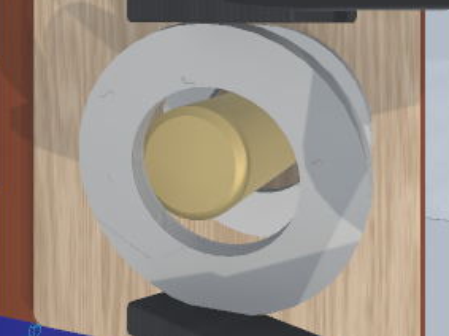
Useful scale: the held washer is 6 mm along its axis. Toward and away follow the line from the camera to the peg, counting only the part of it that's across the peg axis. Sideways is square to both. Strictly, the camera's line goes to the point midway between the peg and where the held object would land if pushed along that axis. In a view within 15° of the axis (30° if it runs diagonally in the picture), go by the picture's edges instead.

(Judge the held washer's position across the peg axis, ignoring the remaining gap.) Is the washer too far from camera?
No
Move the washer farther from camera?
Yes
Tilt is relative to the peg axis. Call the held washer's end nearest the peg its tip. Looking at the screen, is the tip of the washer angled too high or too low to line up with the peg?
Too high
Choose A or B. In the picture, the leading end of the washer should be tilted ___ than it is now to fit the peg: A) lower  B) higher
A
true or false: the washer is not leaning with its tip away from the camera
true
